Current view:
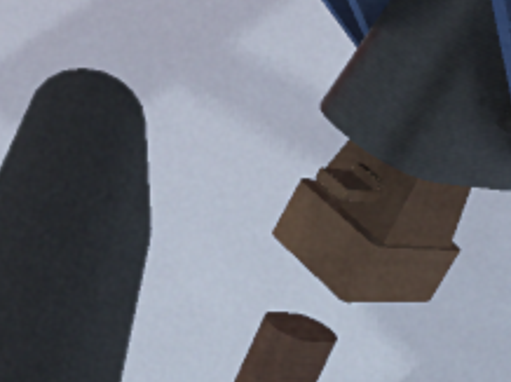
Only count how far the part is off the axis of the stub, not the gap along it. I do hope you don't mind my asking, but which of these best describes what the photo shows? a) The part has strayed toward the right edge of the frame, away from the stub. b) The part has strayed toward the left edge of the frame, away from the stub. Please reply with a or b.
a

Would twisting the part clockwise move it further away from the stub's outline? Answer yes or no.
No

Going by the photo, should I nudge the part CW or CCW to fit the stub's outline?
Nudge it 3° CW.

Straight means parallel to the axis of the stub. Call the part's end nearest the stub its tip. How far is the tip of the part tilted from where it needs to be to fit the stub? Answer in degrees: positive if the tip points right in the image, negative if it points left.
-4°

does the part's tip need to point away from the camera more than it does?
no

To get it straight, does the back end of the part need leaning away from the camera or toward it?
Away from the camera

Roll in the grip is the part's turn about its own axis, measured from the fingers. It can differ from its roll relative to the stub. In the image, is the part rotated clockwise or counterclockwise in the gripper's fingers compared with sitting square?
clockwise

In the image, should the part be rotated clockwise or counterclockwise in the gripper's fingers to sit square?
counterclockwise

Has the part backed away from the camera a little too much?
Yes
